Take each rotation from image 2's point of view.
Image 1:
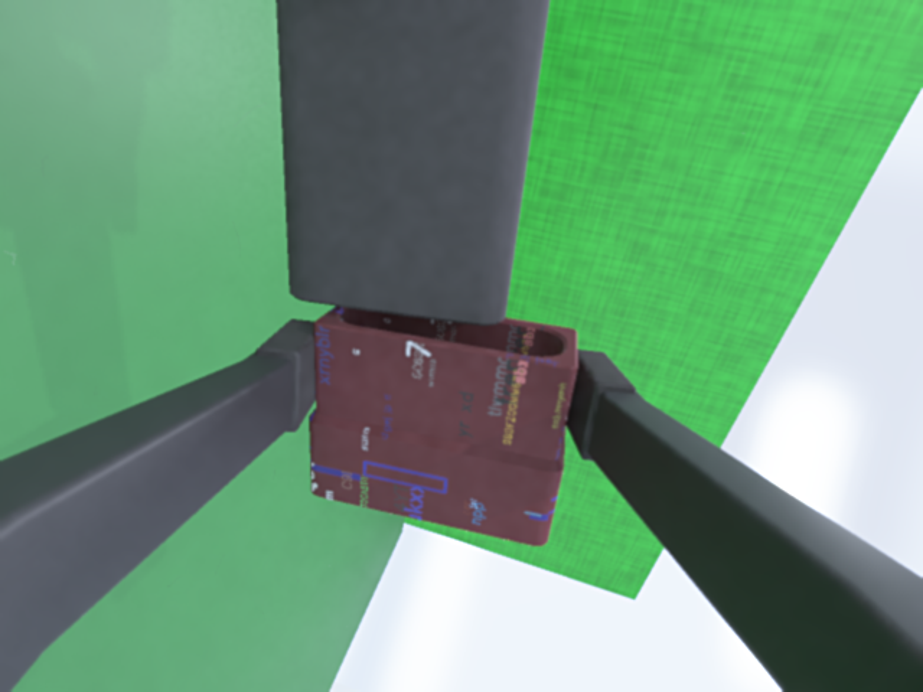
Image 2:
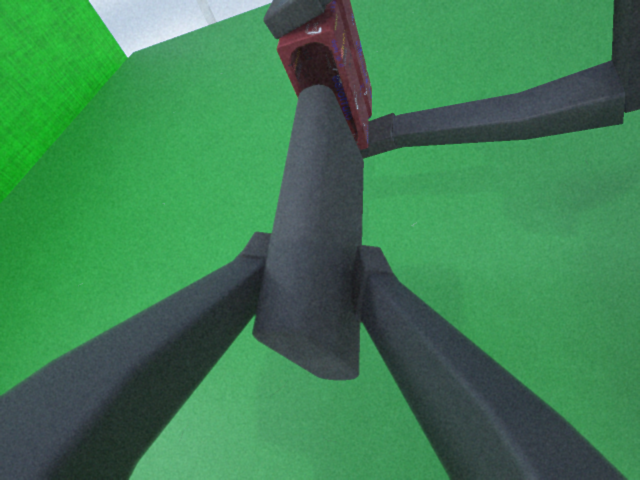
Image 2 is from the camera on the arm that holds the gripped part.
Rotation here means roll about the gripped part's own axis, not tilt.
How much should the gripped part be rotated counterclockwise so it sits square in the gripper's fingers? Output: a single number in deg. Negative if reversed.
-29.7
